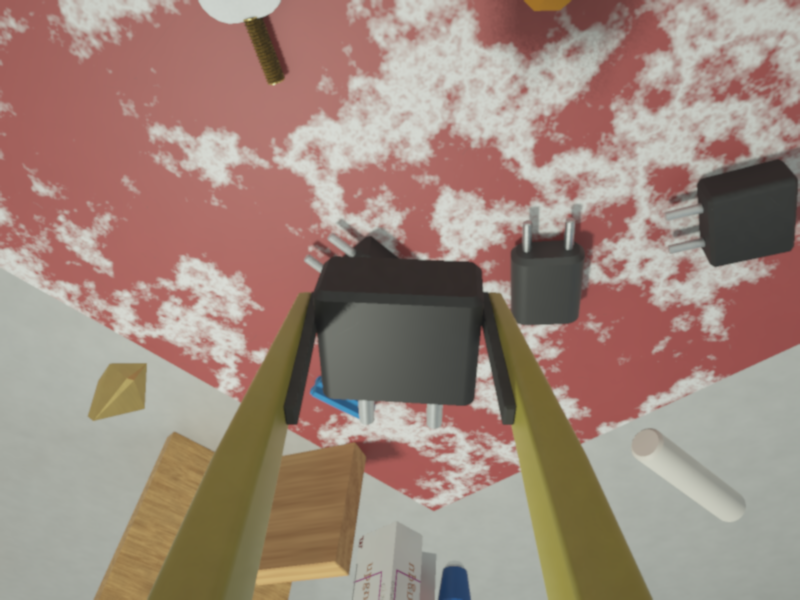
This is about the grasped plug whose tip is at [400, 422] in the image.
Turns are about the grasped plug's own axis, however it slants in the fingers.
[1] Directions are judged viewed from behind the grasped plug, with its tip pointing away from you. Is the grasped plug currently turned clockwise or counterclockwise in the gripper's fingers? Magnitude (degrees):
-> clockwise, 5°

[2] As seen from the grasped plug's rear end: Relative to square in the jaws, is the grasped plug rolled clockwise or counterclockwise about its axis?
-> clockwise

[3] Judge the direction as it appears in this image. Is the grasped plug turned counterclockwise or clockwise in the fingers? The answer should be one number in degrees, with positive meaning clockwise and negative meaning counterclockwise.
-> 5
